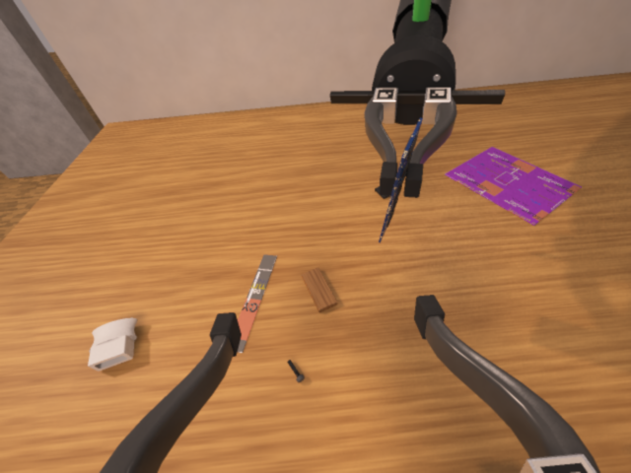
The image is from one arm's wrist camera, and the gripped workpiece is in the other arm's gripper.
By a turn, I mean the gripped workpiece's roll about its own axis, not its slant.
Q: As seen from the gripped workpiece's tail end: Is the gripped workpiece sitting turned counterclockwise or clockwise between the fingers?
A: Counterclockwise
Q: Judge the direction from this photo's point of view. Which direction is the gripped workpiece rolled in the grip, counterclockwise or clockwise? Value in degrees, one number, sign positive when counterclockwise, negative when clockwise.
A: -7
